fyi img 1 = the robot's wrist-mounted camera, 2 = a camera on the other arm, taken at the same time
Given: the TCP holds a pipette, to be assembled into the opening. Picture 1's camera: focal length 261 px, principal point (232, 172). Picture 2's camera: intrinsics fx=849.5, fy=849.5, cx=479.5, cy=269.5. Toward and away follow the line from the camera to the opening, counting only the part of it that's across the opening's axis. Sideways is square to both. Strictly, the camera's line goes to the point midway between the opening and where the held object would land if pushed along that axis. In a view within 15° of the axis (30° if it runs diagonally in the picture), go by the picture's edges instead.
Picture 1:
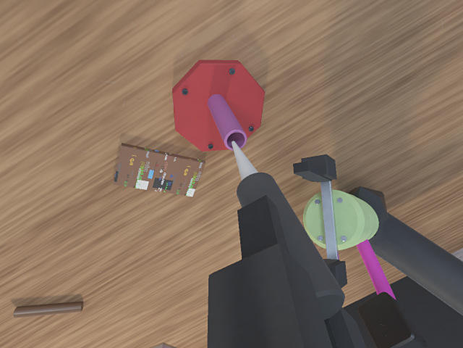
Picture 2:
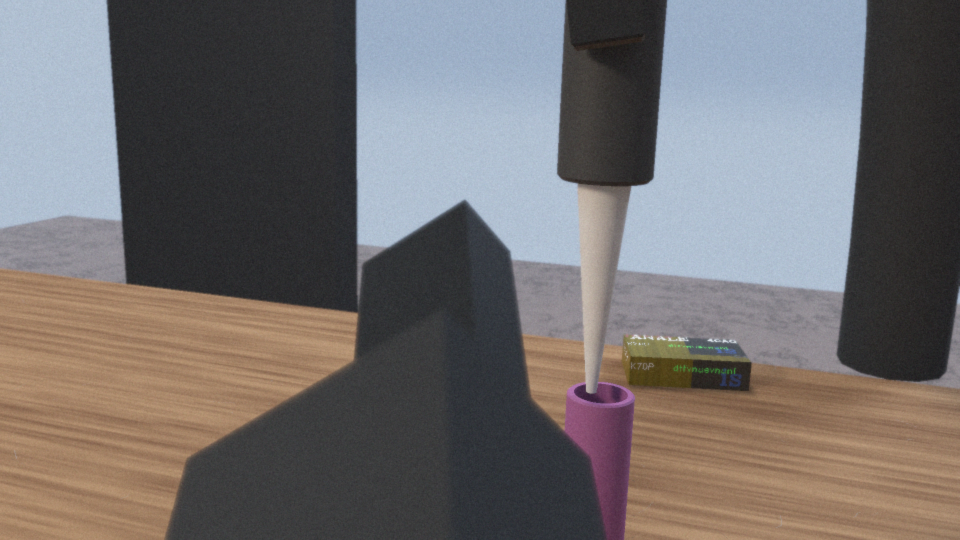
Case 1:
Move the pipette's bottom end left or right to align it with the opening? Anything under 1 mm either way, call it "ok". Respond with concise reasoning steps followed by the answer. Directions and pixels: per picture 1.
Tip at (233, 142), opening at (235, 140)
Gap along the axis ≈ 0.2 mm
Pushed straight in, it lands at (233, 142)
Its miss has a component of 3.3 px left
Scale that way ≈ 1.58 px/mm
Offset = 3.3 / 1.58 = 2.1 mm
Answer: Right
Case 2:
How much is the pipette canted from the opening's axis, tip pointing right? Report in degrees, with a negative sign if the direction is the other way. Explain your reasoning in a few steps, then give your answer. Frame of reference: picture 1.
Tip at (233, 142)
50 mm back along its center line: (257, 191)
If it were straight, that would be at (257, 191)
The difference has a component of 0.0 px left
At about 2.07 px/mm, that's 0.0 / 2.07 = 0.0 mm
Its tail end leans asin(0.0 / 50) = 0° that way
Answer: 0
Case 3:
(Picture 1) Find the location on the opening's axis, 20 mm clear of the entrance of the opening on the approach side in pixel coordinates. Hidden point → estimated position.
(244, 157)
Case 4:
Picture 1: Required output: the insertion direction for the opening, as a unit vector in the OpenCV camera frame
[-0.23, -0.57, 0.79]
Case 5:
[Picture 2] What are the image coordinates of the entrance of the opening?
(600, 393)
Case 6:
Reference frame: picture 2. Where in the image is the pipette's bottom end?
(591, 391)
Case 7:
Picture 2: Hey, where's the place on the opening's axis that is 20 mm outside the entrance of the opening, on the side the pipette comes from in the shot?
(606, 305)
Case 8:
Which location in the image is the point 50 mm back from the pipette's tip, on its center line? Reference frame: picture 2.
(605, 164)
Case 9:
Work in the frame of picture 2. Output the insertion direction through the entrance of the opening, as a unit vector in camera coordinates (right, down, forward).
[-0.03, 0.97, 0.23]
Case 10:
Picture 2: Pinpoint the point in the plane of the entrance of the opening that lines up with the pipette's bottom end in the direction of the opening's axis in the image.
(591, 392)
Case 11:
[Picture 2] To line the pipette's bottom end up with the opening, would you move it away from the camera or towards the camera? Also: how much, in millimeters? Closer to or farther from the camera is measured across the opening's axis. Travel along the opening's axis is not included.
Towards, 0.1 mm
